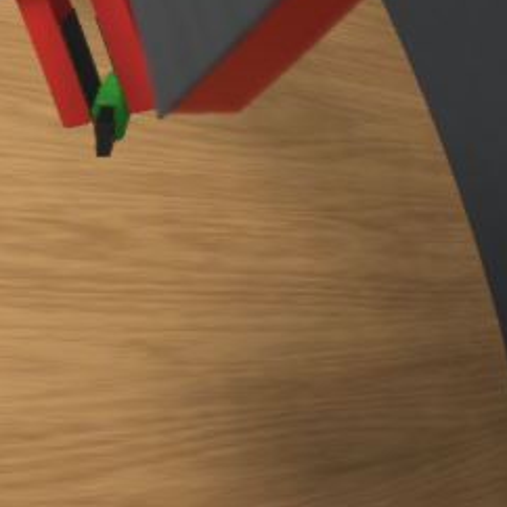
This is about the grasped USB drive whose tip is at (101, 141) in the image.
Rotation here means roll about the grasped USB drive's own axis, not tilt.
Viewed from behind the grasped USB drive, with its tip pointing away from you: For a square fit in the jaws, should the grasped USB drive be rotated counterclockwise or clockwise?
clockwise
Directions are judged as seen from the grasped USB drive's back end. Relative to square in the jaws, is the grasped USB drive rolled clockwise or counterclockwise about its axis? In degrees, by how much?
counterclockwise, 16°
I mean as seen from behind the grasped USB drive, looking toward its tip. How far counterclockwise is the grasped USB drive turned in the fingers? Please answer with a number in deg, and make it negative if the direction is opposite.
+16
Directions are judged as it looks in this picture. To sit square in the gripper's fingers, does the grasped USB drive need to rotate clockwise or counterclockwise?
counterclockwise
